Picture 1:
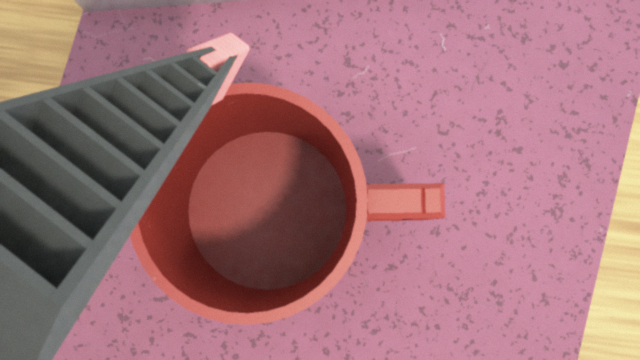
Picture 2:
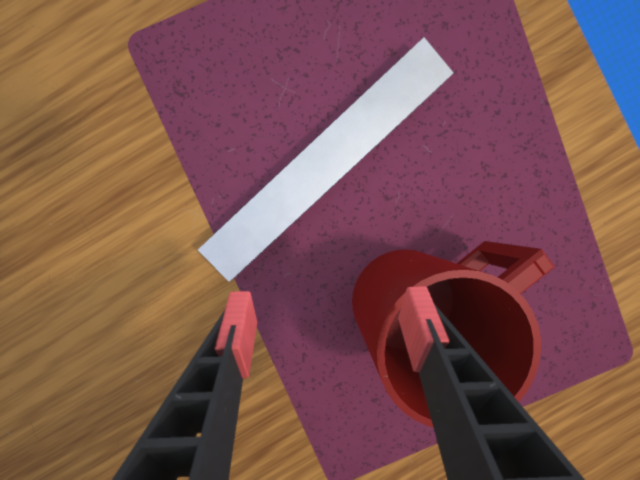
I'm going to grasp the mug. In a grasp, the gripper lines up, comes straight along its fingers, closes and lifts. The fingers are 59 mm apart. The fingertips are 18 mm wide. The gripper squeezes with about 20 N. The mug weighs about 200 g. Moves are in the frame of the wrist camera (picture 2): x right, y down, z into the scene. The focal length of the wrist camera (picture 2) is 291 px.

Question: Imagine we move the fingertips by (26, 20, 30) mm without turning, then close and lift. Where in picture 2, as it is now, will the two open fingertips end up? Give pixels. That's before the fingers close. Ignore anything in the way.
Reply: (318, 333) and (435, 329)

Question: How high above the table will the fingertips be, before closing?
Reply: 70 mm

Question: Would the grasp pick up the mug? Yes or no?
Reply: Yes

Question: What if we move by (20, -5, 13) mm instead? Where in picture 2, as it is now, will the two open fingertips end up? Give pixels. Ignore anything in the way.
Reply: (305, 289) and (437, 285)

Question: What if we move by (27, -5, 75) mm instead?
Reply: (321, 273) and (410, 271)

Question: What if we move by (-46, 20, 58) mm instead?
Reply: (199, 318) and (298, 315)

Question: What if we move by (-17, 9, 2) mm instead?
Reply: (213, 328) and (358, 323)

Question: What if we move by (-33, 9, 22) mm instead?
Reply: (194, 315) and (319, 311)

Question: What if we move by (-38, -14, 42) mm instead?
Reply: (201, 264) and (310, 261)

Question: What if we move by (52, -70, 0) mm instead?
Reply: (386, 129) and (532, 128)

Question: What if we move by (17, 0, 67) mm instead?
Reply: (305, 282) and (399, 280)
